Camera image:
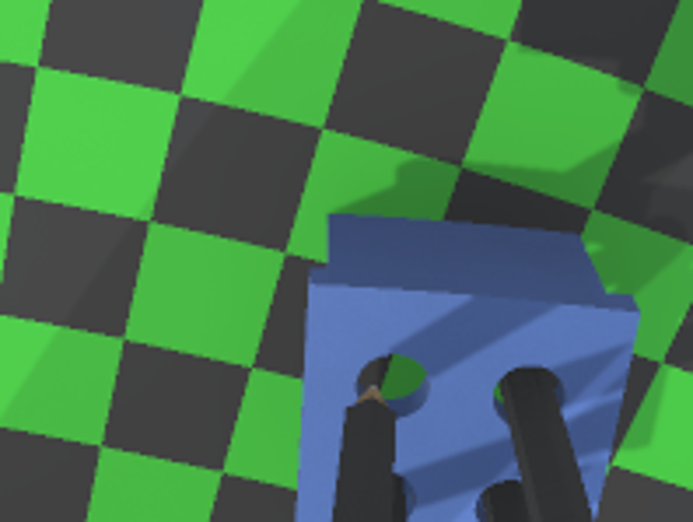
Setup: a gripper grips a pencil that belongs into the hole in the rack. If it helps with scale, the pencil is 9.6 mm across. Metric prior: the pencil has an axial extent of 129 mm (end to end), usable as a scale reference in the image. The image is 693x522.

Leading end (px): [372, 387]
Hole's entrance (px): [392, 386]
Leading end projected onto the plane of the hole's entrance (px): [372, 386]
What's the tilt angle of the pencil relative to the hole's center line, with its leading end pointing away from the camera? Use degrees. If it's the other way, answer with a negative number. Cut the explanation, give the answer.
5
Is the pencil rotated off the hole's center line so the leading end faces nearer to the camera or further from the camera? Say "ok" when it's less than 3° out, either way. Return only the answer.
Further
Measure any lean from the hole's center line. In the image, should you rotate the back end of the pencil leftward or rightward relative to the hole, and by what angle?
Rightward, 3°
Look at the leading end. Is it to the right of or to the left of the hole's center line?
Left
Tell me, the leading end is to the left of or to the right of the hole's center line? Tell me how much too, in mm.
Left, 3.5 mm
